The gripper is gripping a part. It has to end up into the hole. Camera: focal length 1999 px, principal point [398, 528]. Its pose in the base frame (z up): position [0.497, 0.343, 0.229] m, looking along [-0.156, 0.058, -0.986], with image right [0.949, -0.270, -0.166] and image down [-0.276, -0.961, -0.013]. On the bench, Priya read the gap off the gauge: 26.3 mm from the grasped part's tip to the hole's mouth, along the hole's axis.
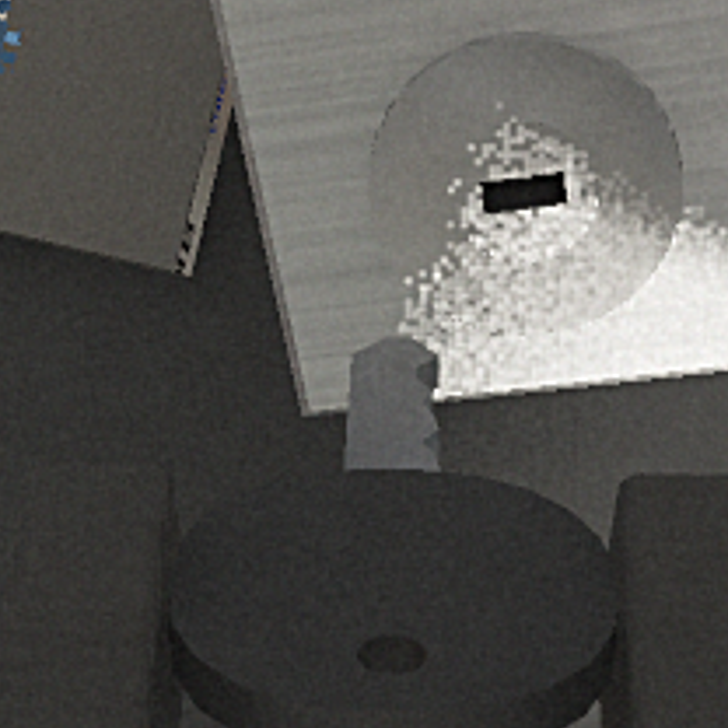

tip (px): [398, 353]
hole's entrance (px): [524, 193]
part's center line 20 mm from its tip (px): [395, 483]
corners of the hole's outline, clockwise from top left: [479, 182], [563, 171], [568, 204], [484, 214]
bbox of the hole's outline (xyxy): [479, 171, 568, 214]
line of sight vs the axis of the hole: 22°
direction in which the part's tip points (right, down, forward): [0.01, -0.52, 0.86]
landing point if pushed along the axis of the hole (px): [424, 219]
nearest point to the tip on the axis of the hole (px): [511, 325]
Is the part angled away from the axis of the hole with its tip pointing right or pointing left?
left
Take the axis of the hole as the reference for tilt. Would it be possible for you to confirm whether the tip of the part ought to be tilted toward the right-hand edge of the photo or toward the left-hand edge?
It ought to be tilted toward the right-hand edge.
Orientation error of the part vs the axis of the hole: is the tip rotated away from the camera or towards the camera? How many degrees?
1° away
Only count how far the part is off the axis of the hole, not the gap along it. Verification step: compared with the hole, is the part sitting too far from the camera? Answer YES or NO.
YES
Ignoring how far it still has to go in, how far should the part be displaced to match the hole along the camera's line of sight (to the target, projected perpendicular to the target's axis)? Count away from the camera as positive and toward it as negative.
-3.7 mm
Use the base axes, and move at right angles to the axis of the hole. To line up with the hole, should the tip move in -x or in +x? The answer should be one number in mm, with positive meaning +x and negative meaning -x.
+9.0
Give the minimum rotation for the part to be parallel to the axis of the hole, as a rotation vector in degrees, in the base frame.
[-1, -4, -2]
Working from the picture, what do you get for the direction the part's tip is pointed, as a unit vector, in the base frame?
[0.02, 0.54, -0.84]
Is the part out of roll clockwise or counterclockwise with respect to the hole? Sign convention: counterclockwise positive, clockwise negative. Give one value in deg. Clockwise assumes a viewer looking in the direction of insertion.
-11
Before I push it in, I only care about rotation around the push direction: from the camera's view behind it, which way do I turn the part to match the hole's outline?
Counterclockwise
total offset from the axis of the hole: 9.0 mm
